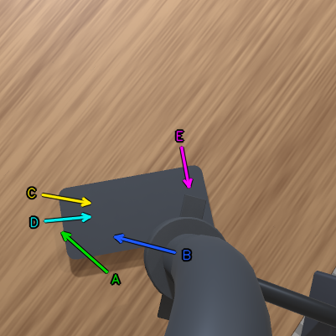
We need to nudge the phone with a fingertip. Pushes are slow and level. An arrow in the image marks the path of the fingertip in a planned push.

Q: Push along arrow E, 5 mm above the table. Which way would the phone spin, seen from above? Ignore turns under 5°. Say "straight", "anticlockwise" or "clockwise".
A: clockwise

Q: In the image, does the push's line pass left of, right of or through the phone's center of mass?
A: Right of it

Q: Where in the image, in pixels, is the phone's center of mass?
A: [135, 211]

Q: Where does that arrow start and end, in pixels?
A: From [181, 147] to [188, 186]
